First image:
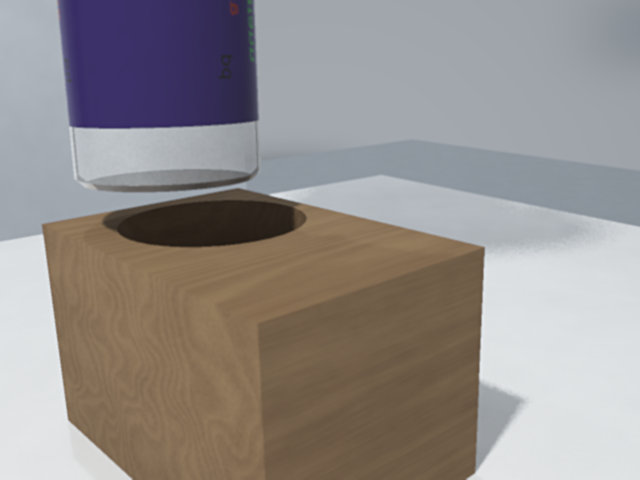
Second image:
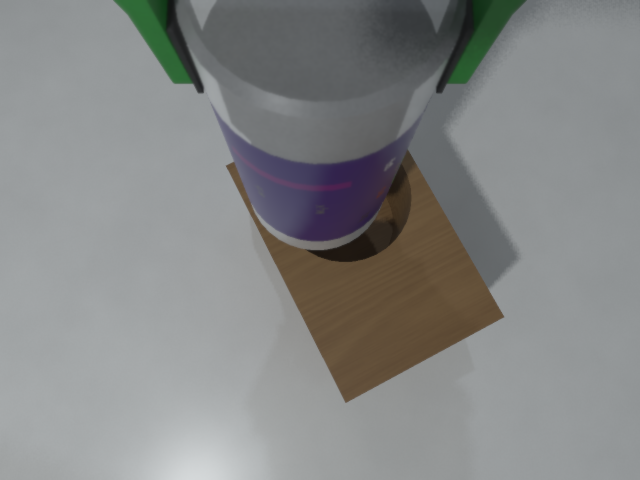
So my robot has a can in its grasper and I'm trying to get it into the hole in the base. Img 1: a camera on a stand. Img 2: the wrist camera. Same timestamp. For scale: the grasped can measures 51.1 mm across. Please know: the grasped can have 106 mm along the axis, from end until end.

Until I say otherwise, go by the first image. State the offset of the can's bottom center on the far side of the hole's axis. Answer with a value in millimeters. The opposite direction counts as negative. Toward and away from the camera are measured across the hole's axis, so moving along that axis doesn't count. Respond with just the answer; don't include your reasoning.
-0.1

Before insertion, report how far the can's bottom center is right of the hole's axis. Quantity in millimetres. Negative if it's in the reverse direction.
-11.2

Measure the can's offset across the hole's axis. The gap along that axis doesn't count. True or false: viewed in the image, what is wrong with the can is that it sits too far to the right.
False

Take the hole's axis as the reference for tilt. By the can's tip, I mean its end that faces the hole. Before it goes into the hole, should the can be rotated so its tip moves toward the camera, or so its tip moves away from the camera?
It should be rotated so its tip moves away from the camera.

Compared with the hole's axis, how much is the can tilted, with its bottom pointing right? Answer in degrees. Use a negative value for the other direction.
-1
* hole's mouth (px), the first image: (213, 220)
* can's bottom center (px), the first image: (170, 179)
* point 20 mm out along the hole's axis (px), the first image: (208, 152)
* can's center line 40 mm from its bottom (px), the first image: (160, 32)
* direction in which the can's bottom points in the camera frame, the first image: [0.02, 0.98, 0.22]
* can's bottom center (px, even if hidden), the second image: (316, 185)
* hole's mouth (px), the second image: (344, 195)
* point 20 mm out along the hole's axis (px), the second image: (347, 181)
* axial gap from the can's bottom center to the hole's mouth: 12.8 mm
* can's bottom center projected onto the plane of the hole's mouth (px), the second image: (316, 194)
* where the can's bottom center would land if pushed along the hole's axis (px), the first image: (173, 223)
